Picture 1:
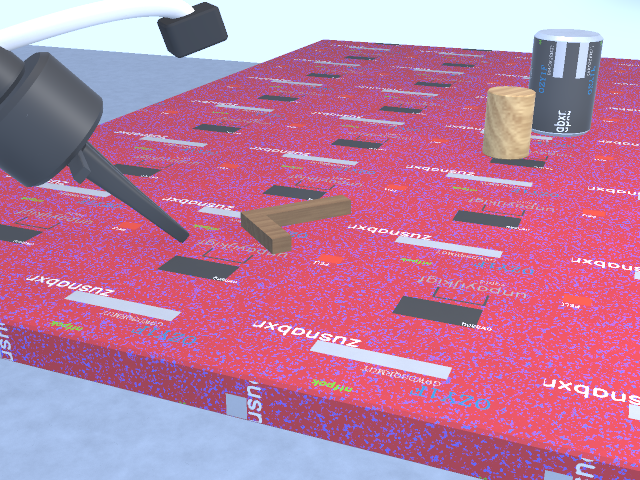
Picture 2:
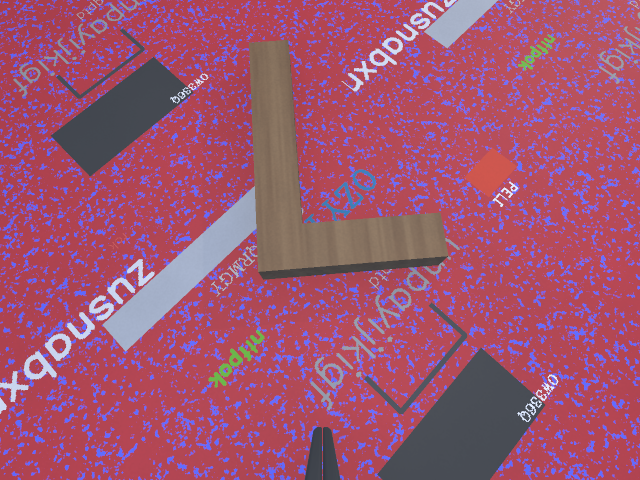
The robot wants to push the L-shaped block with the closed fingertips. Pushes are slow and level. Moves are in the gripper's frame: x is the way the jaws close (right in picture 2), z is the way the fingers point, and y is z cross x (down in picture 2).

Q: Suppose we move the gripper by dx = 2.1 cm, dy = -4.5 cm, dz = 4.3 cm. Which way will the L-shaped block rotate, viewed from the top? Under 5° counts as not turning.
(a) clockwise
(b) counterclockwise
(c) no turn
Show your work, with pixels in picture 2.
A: The push goes from (322, 435) to (381, 239).
In picture 2, it goes mostly up.
The center of mass is at (307, 182).
The push's line passes right of the center of mass.
Pushing up, right of the center of mass, turns it counterclockwise.
Answer: b

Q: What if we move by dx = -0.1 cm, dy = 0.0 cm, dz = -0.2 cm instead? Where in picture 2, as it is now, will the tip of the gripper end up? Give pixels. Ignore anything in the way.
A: (319, 441)
